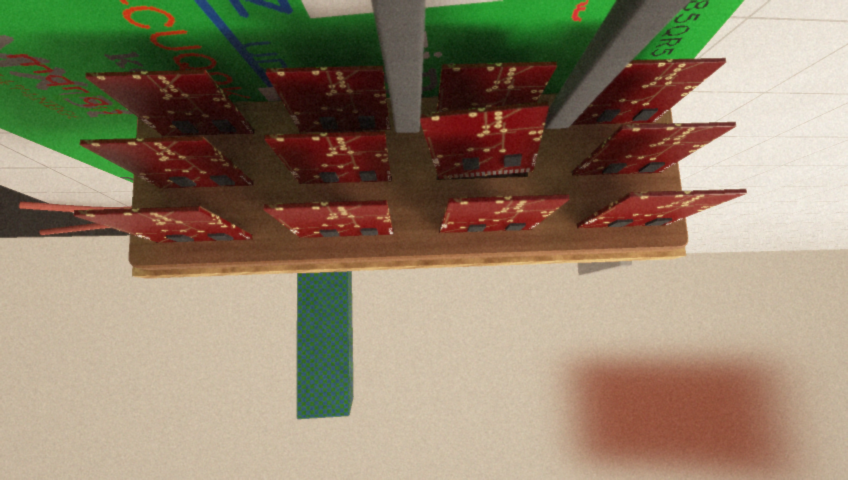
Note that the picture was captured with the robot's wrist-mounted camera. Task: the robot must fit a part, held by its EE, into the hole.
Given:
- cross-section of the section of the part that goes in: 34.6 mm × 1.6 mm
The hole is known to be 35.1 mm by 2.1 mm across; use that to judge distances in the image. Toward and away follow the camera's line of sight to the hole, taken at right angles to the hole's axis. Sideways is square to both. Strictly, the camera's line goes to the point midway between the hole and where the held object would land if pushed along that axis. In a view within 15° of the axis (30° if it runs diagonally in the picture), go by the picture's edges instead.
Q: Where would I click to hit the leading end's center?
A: x=485, y=173
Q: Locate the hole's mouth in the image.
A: x=482, y=175
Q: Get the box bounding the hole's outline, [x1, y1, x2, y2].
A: [436, 171, 528, 179]
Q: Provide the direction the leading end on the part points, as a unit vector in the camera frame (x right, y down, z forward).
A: [0.14, 0.21, 0.97]
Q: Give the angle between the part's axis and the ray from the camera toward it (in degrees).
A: 20°
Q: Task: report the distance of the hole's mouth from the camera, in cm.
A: 18.7 cm
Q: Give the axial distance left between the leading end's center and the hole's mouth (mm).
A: 6.2 mm
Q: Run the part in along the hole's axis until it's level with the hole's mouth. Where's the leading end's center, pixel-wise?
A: x=482, y=178
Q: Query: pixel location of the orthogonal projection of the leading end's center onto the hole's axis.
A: x=484, y=170
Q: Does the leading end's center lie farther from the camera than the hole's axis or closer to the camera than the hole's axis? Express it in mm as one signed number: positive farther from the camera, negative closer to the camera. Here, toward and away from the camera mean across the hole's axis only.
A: -0.9
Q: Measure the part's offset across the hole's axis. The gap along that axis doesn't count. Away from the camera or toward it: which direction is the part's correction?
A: Away from the camera.
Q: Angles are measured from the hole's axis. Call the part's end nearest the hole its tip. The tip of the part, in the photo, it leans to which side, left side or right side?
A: right
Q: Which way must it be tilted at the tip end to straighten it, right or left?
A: left
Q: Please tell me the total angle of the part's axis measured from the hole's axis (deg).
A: 10°
